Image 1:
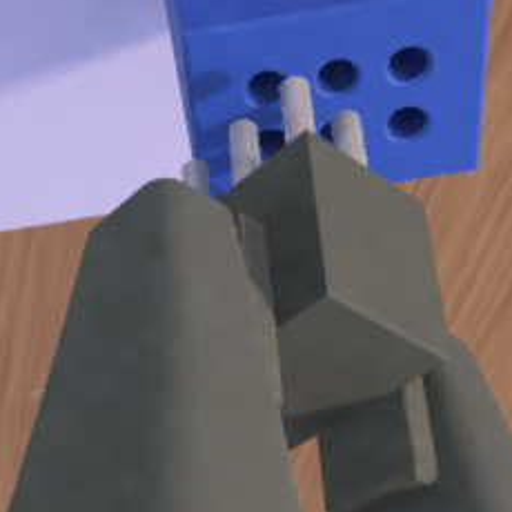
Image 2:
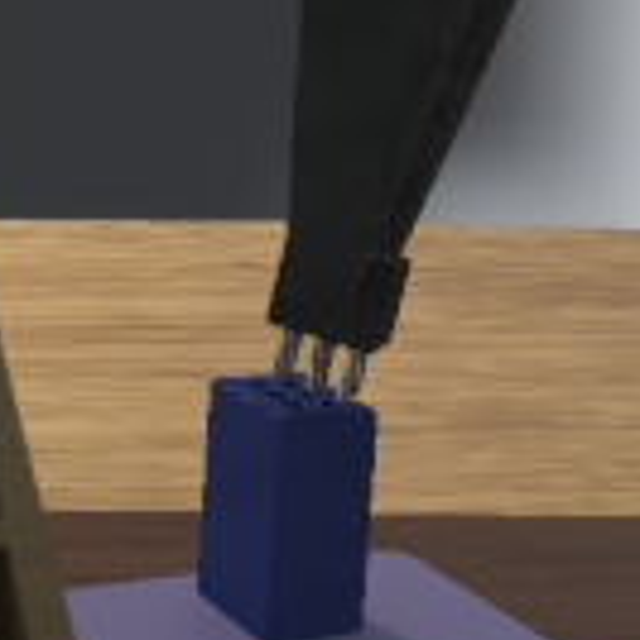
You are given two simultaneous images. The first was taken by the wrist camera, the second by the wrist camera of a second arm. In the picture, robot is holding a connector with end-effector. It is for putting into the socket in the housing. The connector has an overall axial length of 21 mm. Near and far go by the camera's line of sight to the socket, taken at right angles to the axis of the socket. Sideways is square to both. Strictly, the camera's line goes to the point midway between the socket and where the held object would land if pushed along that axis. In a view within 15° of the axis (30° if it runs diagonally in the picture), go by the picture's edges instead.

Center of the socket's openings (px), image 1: [337, 107]
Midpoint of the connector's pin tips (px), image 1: [268, 145]
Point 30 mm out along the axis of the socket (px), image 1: [433, 407]
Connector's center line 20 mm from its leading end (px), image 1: [292, 371]
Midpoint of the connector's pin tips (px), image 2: [314, 386]
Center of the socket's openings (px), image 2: [292, 393]
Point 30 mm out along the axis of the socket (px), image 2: [306, 194]
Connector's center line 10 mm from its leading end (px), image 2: [331, 320]
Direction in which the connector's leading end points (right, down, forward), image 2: [-0.23, 0.97, 0.08]
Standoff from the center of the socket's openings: 2.6 mm
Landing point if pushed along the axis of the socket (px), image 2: [313, 403]
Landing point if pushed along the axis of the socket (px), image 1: [263, 124]
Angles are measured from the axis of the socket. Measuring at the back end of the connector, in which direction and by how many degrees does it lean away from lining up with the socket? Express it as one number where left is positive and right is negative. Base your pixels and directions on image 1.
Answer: +6.0°
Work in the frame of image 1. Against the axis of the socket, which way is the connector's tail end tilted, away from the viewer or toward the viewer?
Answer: Away
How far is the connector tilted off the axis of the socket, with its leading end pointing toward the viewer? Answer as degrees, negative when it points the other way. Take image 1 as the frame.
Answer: 8.0
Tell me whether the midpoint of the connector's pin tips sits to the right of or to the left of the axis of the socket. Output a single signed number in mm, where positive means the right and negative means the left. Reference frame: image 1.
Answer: -5.5
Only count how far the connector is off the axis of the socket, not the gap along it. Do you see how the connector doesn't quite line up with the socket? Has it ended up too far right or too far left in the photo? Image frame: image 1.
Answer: It's ended up too far left.
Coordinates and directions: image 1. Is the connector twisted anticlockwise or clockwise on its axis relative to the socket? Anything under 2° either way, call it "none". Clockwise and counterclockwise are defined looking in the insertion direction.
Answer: Anticlockwise
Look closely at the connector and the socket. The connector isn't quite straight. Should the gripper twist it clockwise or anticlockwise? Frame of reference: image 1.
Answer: clockwise
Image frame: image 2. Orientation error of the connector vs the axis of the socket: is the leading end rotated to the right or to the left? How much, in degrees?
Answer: Left, 9.9°
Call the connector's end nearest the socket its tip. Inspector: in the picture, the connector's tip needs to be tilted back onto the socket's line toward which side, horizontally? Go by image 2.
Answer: Right
